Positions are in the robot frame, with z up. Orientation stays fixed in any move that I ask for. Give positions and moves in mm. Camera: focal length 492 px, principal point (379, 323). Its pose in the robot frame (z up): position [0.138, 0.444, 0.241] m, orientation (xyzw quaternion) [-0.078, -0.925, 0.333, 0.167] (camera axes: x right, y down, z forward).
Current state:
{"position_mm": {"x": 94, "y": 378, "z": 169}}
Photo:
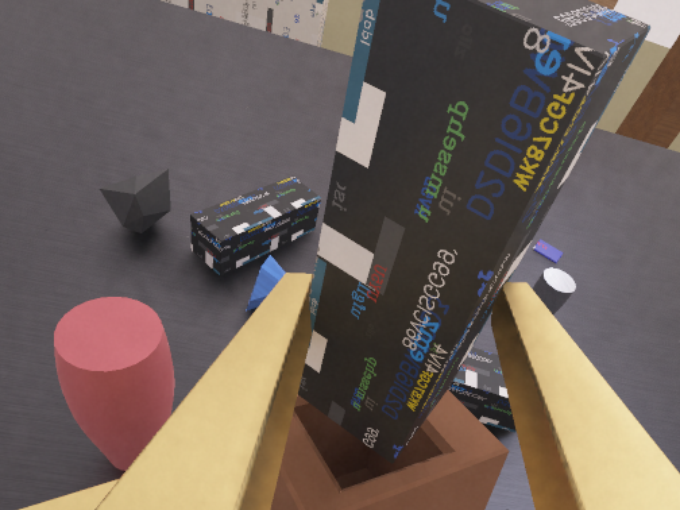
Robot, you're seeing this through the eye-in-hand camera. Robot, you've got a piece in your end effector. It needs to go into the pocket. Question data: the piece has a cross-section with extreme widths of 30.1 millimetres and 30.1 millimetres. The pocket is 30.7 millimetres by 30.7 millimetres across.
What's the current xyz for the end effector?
{"x": 94, "y": 378, "z": 169}
